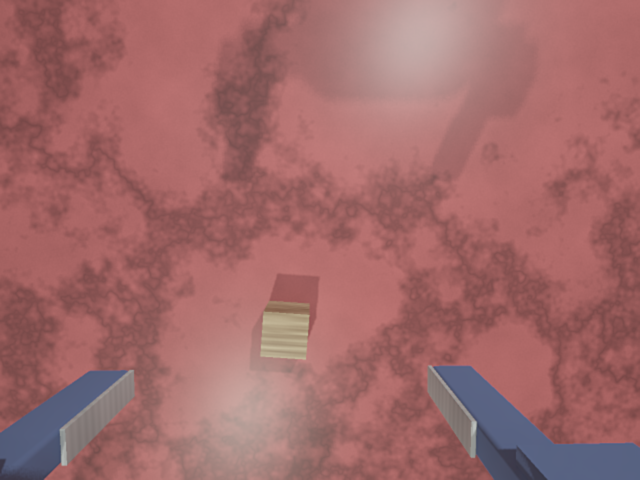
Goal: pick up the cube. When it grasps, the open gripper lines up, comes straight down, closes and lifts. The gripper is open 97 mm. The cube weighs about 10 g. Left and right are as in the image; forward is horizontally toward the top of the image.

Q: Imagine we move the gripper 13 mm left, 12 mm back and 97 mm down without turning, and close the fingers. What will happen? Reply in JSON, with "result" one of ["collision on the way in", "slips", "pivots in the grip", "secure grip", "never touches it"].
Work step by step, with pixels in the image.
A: Open fingertips: (194, 326) and (354, 324)
Their height above the table: 10 mm
Way in: clear.
The fingers overlap it by 16 mm from their tips.
Width at the pads: 25 mm
Once gripped, the pads press on it head-on.
Weight: about 10 g
Center of mass: (286, 328), 1 mm horizontally from the middle of where it's gripped
The pads can hold that.
Answer: {"result": "secure grip"}

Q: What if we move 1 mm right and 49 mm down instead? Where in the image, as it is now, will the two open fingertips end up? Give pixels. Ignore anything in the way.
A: (188, 333) and (394, 331)

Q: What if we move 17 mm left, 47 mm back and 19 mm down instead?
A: (117, 478) and (365, 472)

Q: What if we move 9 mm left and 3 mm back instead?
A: (106, 393) and (399, 388)

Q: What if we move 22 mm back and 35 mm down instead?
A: (177, 394) and (400, 391)

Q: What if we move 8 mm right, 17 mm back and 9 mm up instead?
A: (148, 448) and (460, 442)

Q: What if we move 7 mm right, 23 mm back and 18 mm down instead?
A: (178, 418) and (429, 413)

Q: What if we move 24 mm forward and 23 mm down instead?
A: (161, 294) and (409, 292)

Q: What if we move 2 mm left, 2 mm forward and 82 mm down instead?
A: (203, 310) and (376, 308)
